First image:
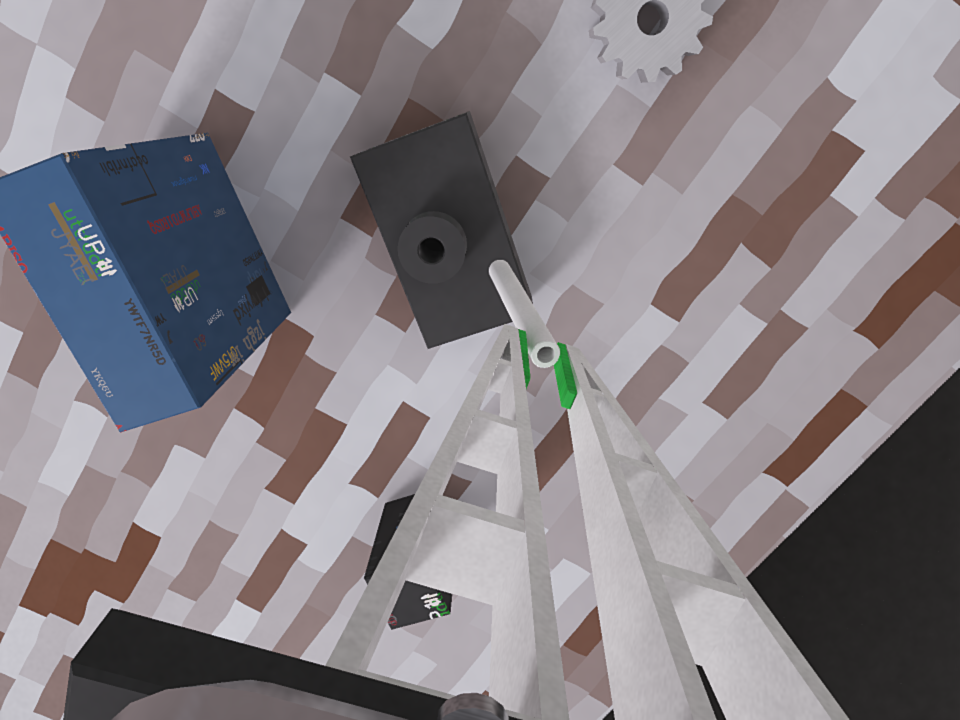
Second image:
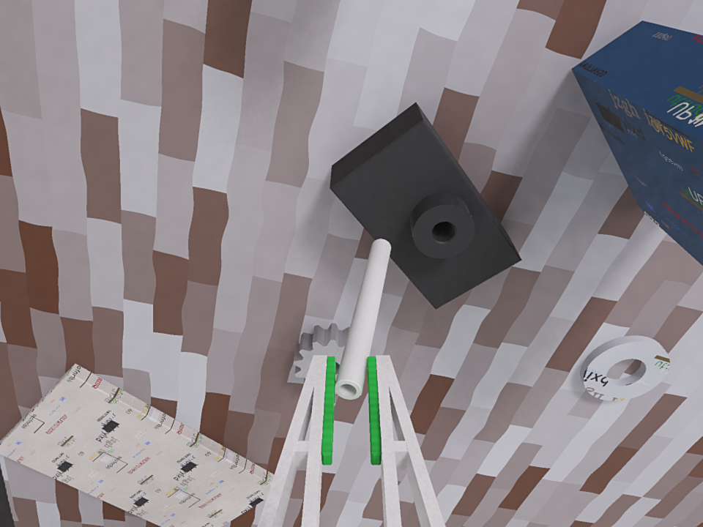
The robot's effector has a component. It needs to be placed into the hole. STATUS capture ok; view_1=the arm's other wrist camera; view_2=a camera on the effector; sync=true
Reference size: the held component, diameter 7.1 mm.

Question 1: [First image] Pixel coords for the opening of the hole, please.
[431, 250]

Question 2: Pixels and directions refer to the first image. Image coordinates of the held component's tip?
[499, 270]

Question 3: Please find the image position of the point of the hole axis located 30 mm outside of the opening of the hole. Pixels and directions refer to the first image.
[421, 272]

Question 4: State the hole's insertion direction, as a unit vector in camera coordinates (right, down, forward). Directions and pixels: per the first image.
[0.03, -0.38, 0.93]

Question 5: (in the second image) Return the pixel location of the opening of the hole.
[443, 232]

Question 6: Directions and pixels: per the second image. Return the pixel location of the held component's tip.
[381, 247]

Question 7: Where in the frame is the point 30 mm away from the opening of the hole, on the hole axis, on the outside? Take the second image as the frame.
[458, 278]

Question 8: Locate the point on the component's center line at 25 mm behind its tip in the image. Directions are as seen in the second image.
[372, 287]

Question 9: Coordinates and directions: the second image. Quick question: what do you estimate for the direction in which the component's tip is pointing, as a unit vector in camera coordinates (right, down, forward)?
[0.17, -0.54, 0.82]

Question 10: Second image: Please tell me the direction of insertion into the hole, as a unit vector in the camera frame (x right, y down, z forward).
[0.00, -0.55, 0.84]

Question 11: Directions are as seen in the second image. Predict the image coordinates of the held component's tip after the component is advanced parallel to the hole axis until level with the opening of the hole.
[380, 238]

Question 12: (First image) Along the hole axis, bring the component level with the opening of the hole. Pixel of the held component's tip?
[499, 265]

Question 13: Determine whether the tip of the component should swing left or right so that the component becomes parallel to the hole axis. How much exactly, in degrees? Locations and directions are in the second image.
10° left

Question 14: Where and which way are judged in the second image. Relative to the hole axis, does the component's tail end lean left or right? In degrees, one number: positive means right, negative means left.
-10

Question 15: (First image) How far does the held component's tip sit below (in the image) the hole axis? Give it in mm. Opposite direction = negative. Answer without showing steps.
5

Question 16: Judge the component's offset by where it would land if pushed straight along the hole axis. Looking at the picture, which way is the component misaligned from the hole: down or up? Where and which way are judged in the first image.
Down

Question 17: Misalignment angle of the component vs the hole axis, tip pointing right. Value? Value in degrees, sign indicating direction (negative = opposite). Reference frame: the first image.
-9

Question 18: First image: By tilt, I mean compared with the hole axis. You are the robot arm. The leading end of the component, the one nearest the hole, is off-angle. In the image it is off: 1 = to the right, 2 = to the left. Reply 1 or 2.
2

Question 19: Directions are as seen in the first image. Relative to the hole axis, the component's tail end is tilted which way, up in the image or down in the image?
Down
